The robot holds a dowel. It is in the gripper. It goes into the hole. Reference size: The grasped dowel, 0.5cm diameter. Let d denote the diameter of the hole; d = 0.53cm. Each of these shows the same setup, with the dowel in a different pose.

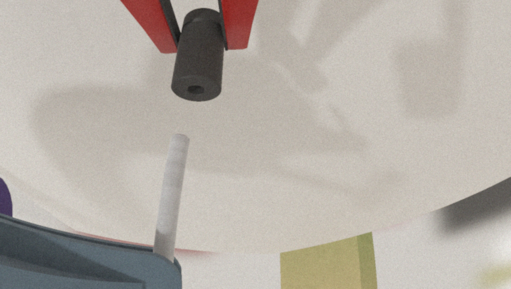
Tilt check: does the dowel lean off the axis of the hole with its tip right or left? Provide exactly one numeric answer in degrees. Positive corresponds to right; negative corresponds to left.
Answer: +6

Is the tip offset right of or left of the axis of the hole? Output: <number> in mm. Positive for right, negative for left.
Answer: -2.8

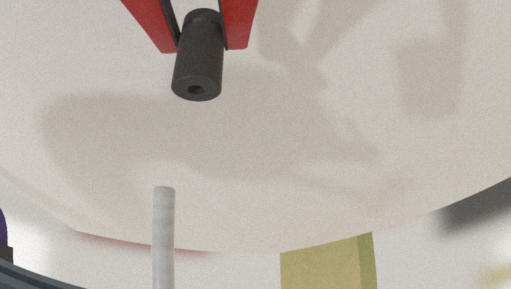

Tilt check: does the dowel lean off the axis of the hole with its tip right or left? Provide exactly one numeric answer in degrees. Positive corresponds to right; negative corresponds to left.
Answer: 0

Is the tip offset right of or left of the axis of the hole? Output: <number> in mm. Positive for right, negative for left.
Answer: -5.7

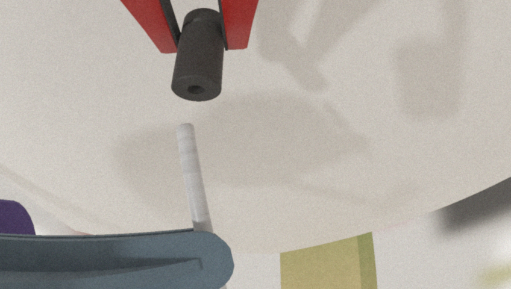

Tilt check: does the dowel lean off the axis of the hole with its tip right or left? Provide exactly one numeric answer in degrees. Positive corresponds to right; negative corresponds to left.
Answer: -13

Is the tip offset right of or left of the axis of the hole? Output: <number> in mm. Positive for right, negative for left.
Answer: -2.2

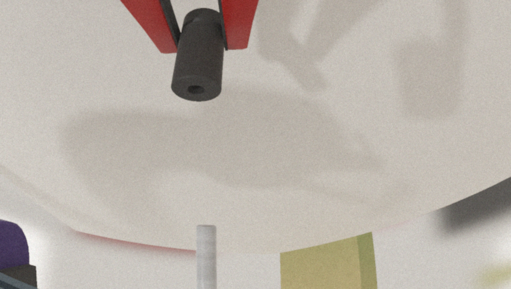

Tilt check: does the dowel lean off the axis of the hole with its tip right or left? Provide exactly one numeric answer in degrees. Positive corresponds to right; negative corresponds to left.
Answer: 0

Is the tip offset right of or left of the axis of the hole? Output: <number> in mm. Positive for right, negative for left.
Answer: +4.6

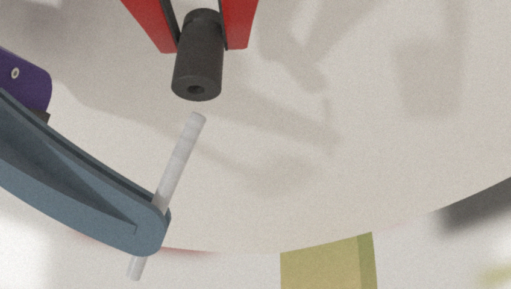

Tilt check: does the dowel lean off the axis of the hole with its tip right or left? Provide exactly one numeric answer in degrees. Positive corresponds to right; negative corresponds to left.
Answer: +21

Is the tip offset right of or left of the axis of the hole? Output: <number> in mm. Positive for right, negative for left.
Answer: +1.7

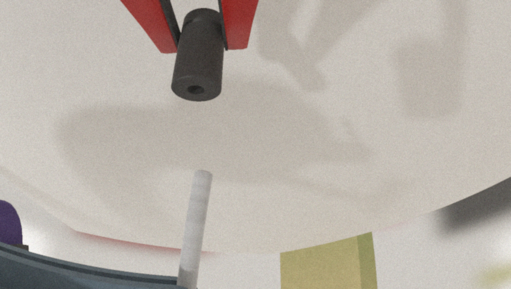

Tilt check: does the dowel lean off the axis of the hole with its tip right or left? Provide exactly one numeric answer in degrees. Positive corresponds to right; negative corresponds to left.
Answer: +8

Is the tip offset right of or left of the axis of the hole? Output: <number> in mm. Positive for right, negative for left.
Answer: +3.8

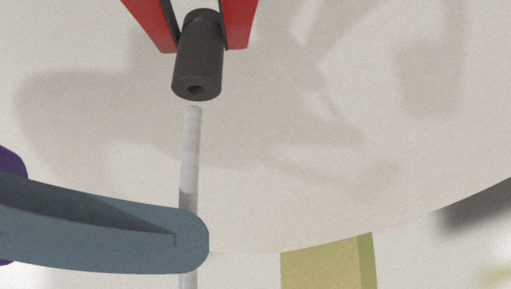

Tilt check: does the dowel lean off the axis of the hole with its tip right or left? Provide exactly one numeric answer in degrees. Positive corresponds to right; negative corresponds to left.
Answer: 0

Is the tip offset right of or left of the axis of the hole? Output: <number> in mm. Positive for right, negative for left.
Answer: 0.0

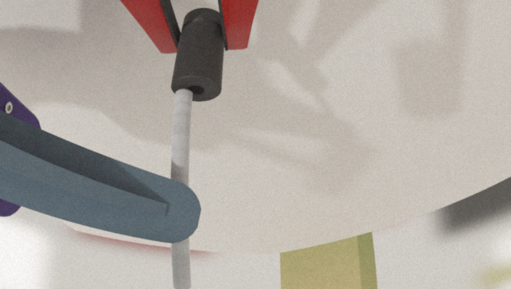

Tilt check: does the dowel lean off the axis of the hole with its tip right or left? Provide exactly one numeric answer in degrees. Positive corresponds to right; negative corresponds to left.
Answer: -2

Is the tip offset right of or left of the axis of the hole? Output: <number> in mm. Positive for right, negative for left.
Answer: -3.3
